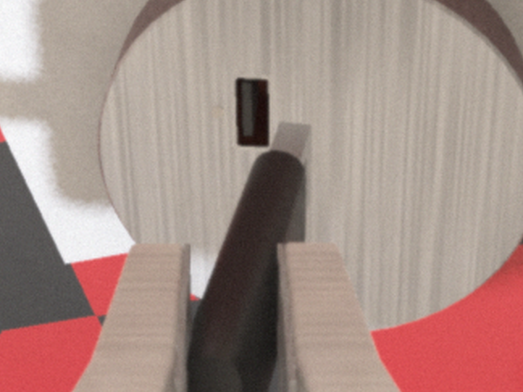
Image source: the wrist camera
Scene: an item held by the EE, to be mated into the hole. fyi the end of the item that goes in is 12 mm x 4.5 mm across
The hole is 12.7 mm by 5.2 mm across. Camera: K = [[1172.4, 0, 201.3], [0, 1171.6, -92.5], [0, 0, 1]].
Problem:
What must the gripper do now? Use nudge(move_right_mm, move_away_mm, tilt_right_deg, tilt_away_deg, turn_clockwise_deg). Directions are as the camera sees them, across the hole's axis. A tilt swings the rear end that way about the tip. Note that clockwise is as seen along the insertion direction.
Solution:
nudge(-7.1, 5.6, 6, 5, 0)
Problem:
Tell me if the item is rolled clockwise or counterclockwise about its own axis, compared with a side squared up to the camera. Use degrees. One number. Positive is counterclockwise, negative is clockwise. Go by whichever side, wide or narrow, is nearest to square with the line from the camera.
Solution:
+15
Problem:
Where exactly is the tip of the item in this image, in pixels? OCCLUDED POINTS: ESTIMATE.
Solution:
(295, 160)
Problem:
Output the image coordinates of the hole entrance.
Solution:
(252, 112)
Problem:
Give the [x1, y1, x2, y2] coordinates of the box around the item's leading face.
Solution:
[278, 120, 312, 199]
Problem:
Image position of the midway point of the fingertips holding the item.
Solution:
(234, 328)
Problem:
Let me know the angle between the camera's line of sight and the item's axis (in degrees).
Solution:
33 degrees
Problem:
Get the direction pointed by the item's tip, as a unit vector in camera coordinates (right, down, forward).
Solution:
[0.24, -0.33, 0.91]
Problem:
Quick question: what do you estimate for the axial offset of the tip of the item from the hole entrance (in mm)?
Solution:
18 mm
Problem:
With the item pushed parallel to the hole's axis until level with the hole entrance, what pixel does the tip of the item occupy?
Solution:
(302, 89)
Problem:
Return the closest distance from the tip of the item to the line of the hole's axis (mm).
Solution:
9 mm
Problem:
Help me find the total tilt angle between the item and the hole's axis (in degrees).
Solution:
8 degrees
